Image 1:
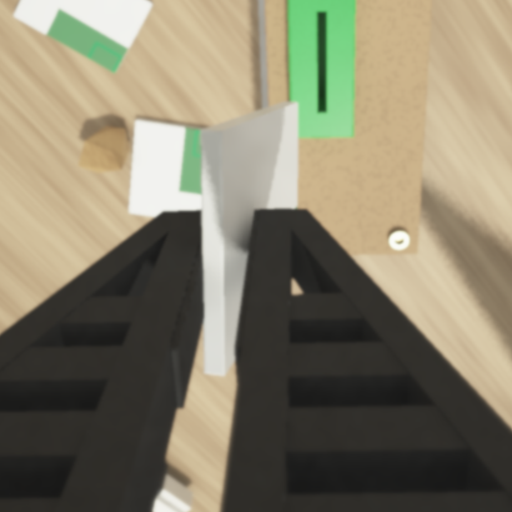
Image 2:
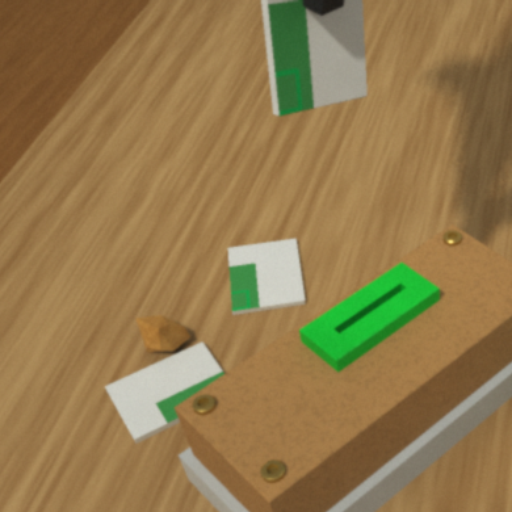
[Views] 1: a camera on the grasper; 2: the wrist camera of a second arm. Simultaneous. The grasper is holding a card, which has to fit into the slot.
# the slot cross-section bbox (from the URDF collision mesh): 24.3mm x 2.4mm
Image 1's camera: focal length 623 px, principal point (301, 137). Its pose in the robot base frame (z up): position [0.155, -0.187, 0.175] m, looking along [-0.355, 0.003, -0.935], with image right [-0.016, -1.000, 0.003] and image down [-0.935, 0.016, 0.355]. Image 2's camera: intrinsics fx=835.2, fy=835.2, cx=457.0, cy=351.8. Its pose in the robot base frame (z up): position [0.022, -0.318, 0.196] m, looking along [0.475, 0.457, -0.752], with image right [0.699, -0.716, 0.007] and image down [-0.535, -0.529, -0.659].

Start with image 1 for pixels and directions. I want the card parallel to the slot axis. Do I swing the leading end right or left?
Left
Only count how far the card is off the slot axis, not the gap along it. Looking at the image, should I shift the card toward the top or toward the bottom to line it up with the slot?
Shift it toward the top of the image.
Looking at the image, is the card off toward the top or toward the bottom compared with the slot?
It's off toward the bottom of the image.
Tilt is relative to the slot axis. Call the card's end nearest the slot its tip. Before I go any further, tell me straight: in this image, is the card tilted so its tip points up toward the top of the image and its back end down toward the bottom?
No
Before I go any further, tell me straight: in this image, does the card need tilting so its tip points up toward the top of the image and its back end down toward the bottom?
Yes
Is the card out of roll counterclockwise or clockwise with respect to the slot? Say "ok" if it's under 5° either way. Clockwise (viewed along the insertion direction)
ok
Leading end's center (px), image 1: (290, 184)
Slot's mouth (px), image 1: (322, 63)
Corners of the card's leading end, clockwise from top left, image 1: (283, 101), (298, 102), (297, 265), (283, 264)
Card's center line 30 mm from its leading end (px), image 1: (219, 249)
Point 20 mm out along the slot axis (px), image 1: (325, 87)
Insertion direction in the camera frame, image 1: [0.00, -0.36, 0.93]
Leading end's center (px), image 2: (322, 105)
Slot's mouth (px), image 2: (370, 307)
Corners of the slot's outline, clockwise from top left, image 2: (333, 328), (400, 283), (406, 287), (339, 333)
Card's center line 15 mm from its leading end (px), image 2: (316, 32)
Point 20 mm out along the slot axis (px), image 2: (365, 252)
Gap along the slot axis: 60.3 mm
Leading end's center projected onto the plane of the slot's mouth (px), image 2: (347, 300)
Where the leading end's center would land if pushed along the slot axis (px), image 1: (293, 75)
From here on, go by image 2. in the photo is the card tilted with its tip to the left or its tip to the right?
left
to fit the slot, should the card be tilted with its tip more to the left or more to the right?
right
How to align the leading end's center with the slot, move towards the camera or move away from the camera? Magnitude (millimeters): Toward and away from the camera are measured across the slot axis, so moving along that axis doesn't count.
Towards, 3.7 mm
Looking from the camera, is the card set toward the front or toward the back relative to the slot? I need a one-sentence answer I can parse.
It is set toward the back.
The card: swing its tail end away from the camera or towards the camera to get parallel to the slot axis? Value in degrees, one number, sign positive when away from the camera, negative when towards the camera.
-18
